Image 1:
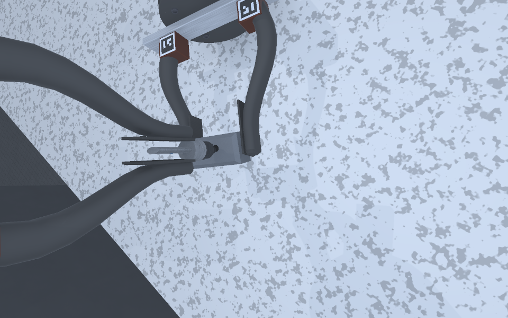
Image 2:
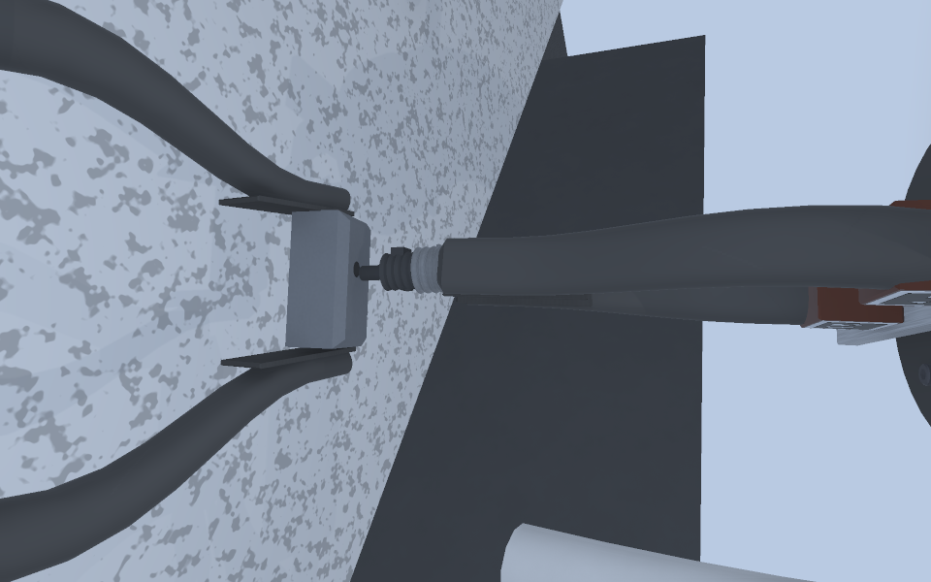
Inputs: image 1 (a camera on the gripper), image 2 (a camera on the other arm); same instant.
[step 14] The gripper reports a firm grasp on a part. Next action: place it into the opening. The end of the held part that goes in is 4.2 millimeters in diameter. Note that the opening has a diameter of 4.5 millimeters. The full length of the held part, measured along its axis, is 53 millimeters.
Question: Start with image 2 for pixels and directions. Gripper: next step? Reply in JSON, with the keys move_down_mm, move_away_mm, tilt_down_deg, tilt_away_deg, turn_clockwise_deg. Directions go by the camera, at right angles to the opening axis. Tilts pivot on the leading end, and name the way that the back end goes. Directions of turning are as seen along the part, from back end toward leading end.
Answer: {"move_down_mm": -1.1, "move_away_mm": -0.6, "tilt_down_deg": 3, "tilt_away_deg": 6, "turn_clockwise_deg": 0}

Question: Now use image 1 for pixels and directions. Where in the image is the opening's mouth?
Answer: (215, 148)

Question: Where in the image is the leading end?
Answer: (213, 149)

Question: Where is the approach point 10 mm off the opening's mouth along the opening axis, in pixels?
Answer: (206, 150)

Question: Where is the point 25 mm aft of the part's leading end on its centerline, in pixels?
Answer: (189, 150)

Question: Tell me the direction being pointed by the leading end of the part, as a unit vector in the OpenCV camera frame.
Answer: [0.41, -0.02, 0.91]

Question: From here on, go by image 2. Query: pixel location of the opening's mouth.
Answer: (356, 269)

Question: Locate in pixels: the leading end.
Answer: (362, 273)

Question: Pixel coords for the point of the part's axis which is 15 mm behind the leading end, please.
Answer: (411, 270)

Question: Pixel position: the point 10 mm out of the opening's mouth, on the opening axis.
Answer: (390, 269)

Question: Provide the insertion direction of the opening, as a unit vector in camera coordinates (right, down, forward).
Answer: [-0.98, -0.02, 0.21]

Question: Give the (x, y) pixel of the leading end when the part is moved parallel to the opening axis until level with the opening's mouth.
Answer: (357, 273)

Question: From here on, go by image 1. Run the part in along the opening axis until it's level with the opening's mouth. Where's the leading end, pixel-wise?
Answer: (214, 149)

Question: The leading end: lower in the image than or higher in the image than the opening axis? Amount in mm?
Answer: 1 mm lower
